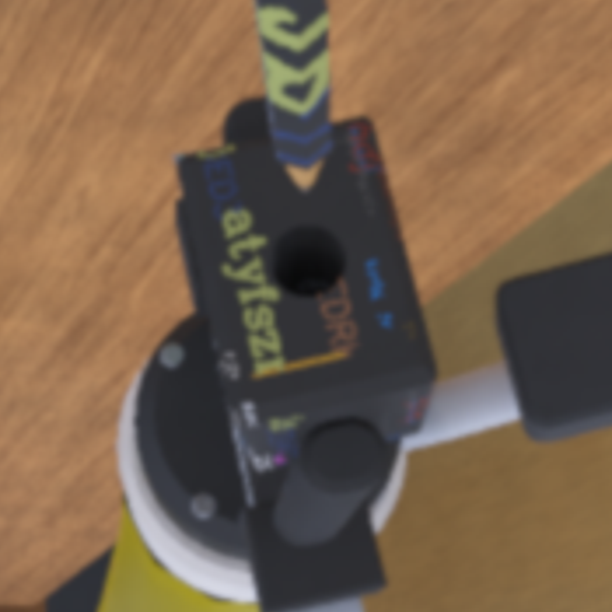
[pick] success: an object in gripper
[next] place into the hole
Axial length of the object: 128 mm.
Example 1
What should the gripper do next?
It's lined up and straight, so push it straight in.

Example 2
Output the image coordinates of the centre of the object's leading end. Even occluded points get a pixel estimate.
(305, 189)

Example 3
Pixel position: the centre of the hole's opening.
(307, 261)

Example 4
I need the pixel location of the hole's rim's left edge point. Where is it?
(270, 264)

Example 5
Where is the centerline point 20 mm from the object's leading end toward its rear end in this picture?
(300, 122)

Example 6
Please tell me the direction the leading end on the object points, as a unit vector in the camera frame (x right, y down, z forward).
[0.00, 0.22, 0.97]

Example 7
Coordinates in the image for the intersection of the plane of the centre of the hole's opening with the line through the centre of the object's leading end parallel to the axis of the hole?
(311, 252)

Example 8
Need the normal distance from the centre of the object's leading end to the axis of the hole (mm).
1.4
